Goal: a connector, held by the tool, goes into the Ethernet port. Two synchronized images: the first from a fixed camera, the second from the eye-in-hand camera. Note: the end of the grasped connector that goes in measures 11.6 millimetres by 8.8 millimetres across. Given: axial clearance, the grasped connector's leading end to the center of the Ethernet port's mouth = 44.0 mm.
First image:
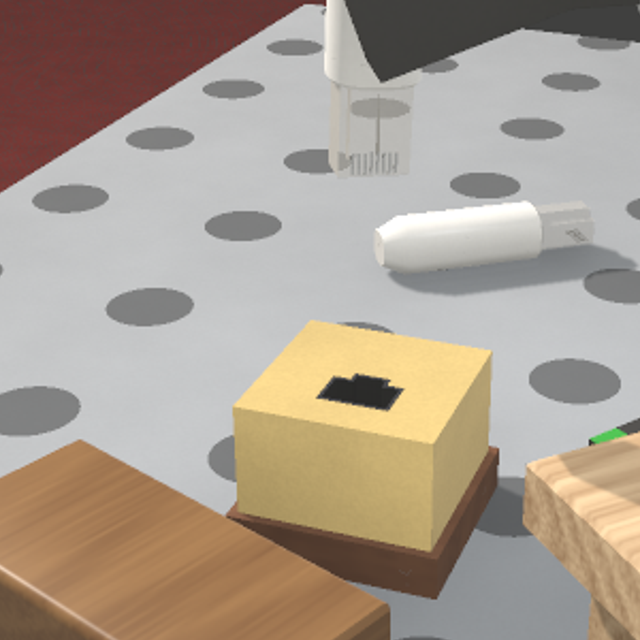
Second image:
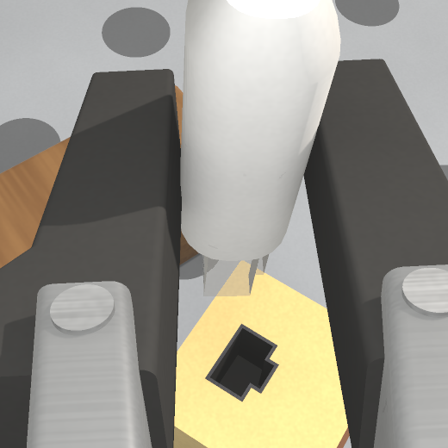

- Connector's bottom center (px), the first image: (368, 169)
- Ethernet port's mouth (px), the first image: (360, 393)
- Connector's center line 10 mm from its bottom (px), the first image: (371, 109)
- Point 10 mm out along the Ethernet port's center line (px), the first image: (360, 343)
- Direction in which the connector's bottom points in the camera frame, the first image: [-0.07, 0.90, 0.44]
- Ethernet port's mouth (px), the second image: (241, 361)
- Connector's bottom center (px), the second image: (225, 260)
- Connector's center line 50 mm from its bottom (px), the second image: (262, 33)
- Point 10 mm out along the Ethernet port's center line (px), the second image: (245, 342)
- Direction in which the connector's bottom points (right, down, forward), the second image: [-0.08, 0.49, 0.87]
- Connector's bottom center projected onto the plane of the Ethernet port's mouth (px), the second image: (214, 363)
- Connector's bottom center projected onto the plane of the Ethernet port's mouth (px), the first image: (369, 408)
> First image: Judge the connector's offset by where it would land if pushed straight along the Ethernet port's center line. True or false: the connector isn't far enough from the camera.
True
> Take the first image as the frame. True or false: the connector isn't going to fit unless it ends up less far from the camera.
False
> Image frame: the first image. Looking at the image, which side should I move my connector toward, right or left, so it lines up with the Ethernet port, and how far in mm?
Left, 1.5 mm
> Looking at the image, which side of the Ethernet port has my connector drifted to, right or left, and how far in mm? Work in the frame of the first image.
Right, 1.5 mm
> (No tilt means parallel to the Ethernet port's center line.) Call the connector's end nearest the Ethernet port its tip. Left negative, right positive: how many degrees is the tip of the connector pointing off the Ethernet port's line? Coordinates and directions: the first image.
-2°
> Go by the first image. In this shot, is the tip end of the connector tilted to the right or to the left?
It's tilted to the left.
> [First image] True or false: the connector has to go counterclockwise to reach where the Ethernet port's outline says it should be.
False.
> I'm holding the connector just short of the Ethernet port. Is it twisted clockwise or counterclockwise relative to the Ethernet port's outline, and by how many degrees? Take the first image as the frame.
Counterclockwise, 35 degrees.
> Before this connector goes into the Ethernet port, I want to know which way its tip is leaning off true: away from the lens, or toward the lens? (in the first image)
Toward the lens
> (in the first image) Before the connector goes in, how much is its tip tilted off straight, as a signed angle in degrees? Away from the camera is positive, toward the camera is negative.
-2°
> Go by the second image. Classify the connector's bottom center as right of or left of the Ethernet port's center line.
Left
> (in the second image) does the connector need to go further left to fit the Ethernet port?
no
